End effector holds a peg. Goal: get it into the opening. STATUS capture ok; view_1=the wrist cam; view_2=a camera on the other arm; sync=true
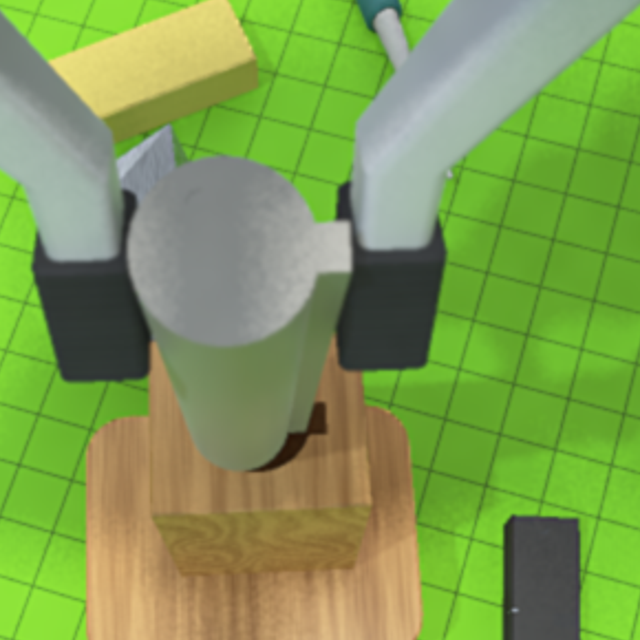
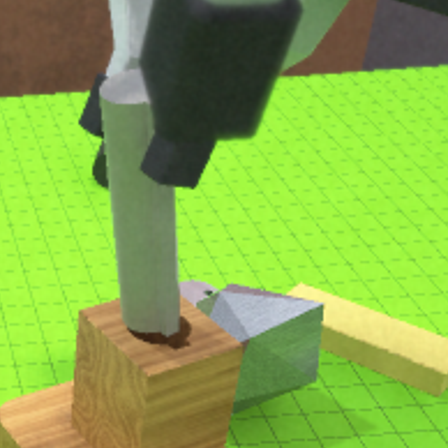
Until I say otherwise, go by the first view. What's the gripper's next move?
Tilt the peg's back end 12° away from the camera, pivoting on its tip. Move the peg 3.3 mm right and 0.9 mm away from the camera. Then slide it straight in.
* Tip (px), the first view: (238, 421)
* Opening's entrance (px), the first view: (257, 421)
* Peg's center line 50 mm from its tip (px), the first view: (231, 336)
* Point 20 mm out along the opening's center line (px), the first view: (252, 370)
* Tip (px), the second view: (150, 313)
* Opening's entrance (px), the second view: (158, 326)
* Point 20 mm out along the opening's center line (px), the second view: (166, 269)
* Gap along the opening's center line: 3.1 mm
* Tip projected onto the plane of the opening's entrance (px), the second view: (149, 322)
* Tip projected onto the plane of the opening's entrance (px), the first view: (239, 428)
